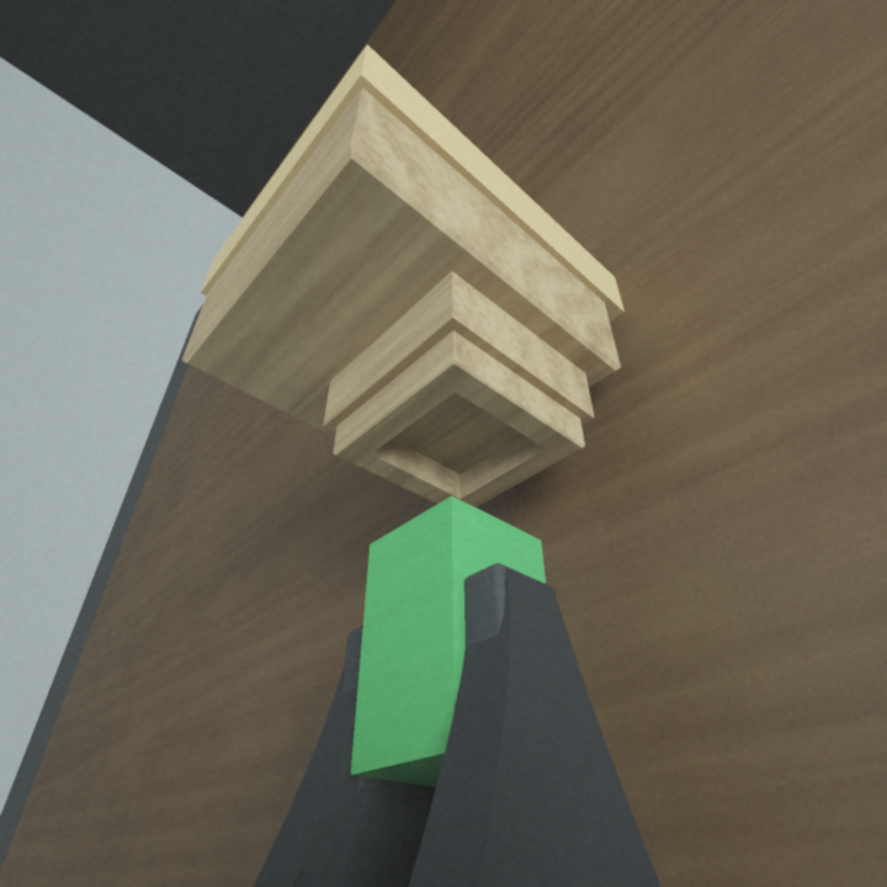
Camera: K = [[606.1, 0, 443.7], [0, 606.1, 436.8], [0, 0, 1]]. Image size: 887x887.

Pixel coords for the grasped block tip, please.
[455, 542]
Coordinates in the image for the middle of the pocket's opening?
[458, 451]
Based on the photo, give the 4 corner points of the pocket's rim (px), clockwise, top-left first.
[371, 454], [455, 392], [546, 448], [460, 498]
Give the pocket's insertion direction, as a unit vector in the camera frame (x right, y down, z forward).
[0.00, -0.78, 0.62]
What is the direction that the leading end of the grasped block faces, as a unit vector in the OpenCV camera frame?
[0.00, -0.78, 0.62]
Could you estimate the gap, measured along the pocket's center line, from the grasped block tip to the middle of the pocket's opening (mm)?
19 mm
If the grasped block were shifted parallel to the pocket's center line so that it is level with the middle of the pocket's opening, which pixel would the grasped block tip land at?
[453, 453]
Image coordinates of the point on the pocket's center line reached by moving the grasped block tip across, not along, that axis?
[459, 540]
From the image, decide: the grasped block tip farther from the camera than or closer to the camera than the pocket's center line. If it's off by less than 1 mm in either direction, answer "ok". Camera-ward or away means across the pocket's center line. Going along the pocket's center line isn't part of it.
ok
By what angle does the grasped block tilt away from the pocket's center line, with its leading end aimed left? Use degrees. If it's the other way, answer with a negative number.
0
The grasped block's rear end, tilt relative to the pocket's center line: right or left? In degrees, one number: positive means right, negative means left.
0
